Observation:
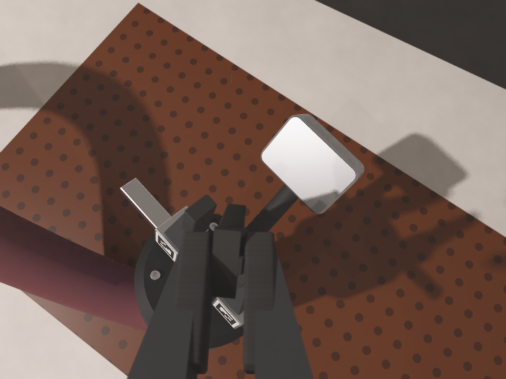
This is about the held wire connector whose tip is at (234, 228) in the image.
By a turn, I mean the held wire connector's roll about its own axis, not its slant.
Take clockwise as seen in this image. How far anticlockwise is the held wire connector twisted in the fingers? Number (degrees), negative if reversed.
-5

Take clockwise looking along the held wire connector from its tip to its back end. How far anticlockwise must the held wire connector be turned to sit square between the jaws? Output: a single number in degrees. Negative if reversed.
-5

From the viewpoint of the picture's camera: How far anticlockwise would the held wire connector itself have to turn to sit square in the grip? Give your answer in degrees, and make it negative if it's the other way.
5

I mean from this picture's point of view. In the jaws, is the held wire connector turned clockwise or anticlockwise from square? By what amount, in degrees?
Clockwise, 5°
